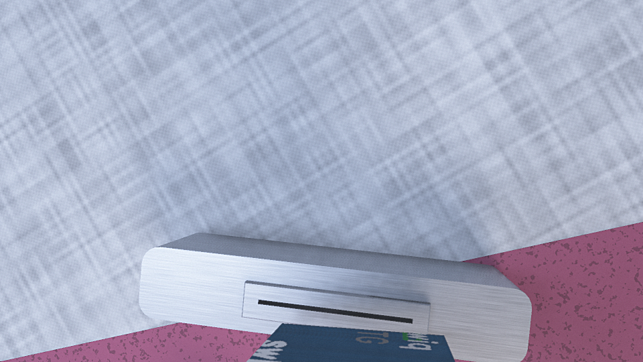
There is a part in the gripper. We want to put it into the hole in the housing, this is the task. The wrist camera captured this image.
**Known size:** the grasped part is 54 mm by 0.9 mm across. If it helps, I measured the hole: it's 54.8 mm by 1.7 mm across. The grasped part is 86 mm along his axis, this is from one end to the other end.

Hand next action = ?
Swing the part's rear end 4° away from the viewer, pivoting on its tip. Turn it 3° clockwise, as seen from its rear end. Move the part 10 mm to the left and 2 mm toward the viewer. Then slide it straight in.

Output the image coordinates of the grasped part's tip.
(361, 330)

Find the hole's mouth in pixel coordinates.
(334, 311)

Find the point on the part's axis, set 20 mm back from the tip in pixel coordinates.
(357, 346)

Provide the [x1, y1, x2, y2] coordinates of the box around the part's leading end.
[286, 323, 439, 337]

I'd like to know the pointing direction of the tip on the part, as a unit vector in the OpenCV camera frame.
[0.13, 0.05, 0.99]

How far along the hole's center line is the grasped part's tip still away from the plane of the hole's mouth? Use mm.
8 mm

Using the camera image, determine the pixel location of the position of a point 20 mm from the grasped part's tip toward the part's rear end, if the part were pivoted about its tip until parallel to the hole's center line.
(358, 351)

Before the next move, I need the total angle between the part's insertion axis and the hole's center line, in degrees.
4
